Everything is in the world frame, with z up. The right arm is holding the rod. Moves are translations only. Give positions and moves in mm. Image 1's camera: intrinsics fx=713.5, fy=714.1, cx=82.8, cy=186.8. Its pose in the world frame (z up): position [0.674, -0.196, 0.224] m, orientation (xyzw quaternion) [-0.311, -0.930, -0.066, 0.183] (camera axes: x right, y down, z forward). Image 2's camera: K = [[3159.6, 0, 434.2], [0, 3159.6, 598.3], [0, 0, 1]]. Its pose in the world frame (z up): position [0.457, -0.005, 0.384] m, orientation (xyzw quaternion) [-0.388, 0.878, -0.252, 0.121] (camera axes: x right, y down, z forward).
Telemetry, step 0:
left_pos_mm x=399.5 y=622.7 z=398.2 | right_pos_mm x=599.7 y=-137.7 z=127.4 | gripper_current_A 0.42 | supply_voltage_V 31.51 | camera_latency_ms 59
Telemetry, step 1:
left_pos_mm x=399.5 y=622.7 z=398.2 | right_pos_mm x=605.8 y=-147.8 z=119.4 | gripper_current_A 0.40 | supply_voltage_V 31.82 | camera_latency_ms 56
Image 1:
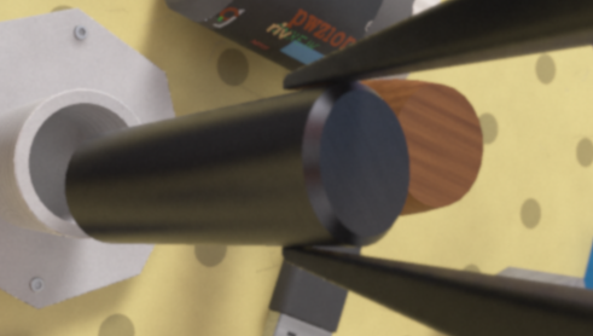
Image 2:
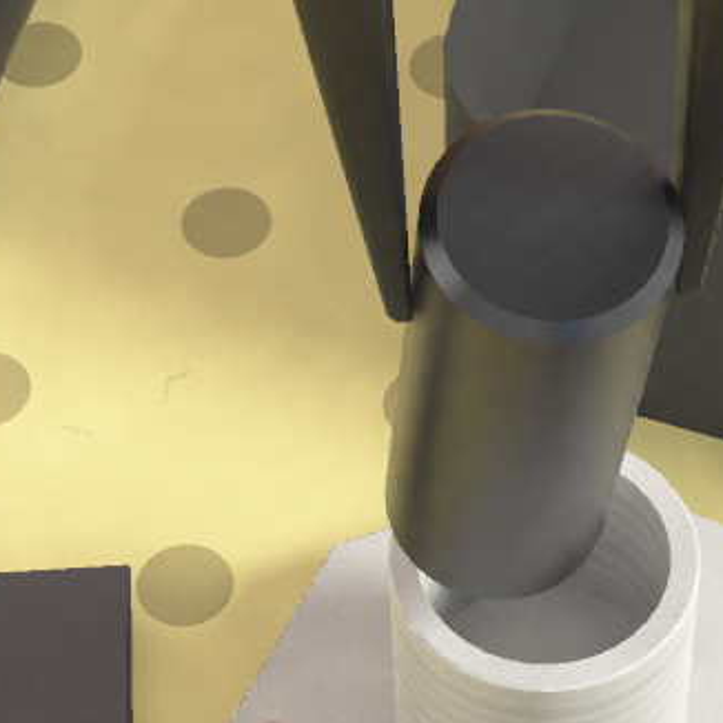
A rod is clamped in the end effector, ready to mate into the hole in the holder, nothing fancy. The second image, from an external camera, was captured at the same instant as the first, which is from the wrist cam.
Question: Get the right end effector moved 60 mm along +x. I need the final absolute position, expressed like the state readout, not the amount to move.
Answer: x=665.8 y=-147.8 z=119.4
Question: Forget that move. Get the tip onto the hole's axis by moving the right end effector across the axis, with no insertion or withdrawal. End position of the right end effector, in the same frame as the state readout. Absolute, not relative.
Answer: x=602.2 y=-152.8 z=119.4
